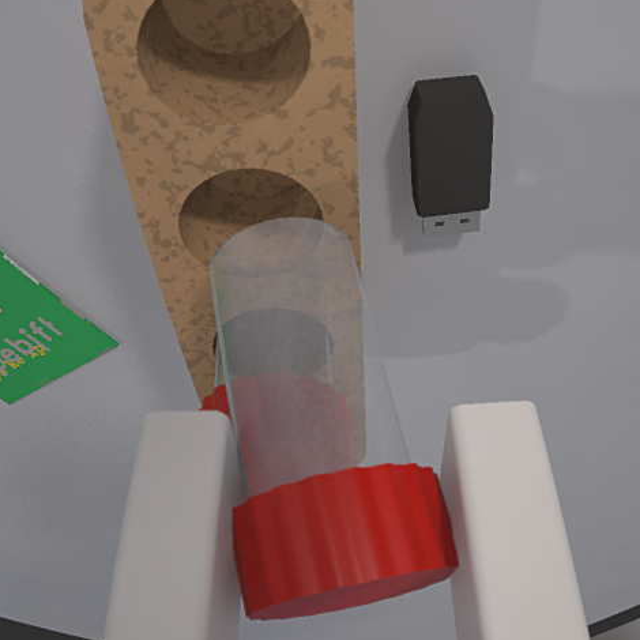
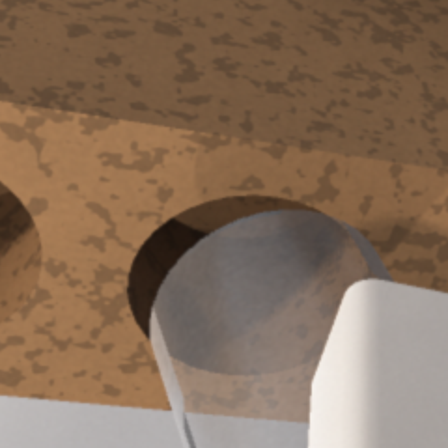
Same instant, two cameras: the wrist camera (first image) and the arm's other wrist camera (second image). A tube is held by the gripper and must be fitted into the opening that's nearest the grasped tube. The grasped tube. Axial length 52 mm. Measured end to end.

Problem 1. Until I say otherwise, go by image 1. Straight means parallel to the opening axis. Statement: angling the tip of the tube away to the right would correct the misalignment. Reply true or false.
true
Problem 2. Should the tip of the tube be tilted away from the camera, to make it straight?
Yes
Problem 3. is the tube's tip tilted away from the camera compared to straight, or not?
no
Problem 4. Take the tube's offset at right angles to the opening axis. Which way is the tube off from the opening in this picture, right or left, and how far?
Right, 4.7 mm
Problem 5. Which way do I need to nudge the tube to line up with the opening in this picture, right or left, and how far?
Left, 4.7 mm
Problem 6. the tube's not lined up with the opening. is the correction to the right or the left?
to the left
